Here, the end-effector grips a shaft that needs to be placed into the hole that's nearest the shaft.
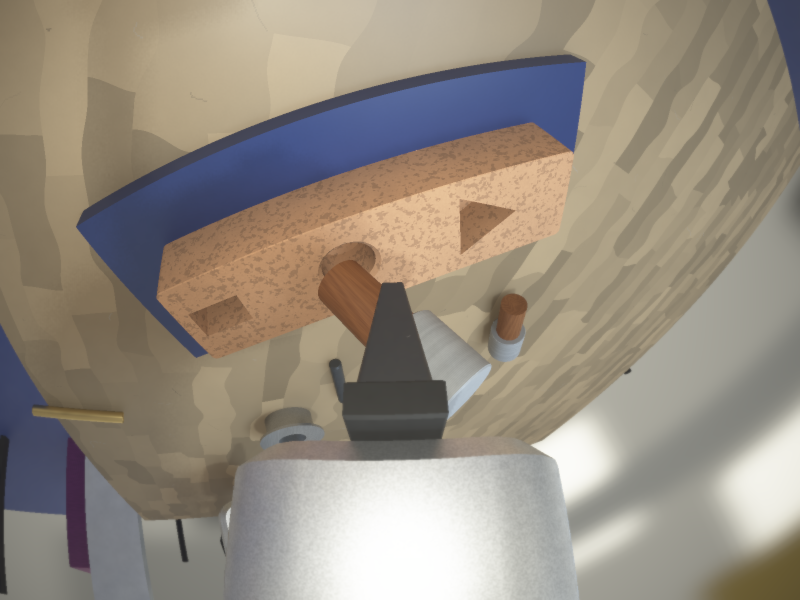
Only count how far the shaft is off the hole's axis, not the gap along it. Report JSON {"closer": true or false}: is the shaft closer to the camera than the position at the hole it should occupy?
{"closer": true}
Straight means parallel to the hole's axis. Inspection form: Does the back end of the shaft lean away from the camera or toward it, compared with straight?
The back end leans 8° away from the camera.
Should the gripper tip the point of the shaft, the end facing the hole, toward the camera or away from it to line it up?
Away from it
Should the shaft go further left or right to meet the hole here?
right
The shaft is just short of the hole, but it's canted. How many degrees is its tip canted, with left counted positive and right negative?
+22°
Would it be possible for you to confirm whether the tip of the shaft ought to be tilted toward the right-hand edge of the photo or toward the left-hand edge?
It ought to be tilted toward the right-hand edge.
